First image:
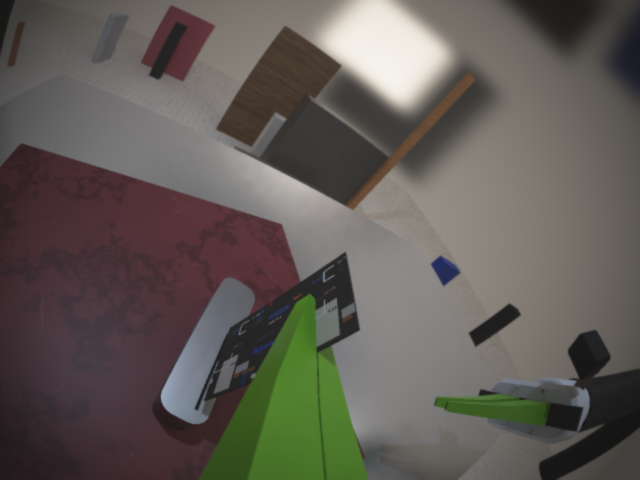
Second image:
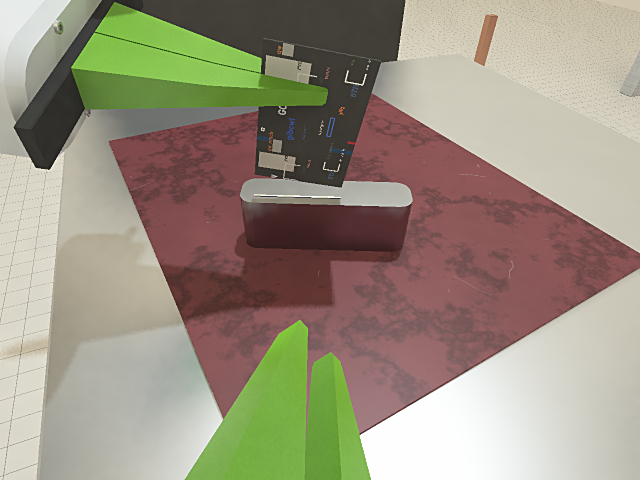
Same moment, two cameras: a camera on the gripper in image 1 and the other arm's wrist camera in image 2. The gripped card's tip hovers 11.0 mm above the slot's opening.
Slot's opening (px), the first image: [213, 369]
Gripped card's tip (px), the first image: [218, 360]
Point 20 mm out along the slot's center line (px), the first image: [225, 357]
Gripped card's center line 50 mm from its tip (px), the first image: [285, 323]
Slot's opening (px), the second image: [297, 196]
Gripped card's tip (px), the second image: [298, 180]
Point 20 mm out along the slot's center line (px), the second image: [296, 169]
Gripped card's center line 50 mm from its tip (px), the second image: [311, 115]
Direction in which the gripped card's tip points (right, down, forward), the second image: [-0.18, 0.55, 0.81]
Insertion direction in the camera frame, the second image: [-0.03, 0.75, 0.66]
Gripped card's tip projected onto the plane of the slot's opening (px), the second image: [298, 195]
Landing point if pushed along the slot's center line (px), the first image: [211, 366]
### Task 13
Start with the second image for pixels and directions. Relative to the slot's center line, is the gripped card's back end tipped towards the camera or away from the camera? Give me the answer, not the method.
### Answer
Towards
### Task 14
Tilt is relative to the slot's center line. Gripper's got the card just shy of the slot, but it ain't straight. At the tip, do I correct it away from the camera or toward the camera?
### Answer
Toward
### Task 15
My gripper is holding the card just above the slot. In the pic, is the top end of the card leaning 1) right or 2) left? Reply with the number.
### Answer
1
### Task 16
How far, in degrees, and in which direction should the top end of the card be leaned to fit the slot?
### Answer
7.9° to the left
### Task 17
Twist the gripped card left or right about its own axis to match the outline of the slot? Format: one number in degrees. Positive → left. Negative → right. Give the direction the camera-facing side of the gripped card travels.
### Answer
0.0
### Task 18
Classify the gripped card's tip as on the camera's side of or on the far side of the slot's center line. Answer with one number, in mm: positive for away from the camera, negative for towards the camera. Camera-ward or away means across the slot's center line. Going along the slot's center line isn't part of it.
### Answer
1.1
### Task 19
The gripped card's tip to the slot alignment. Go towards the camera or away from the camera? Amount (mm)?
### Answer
Towards, 1.1 mm
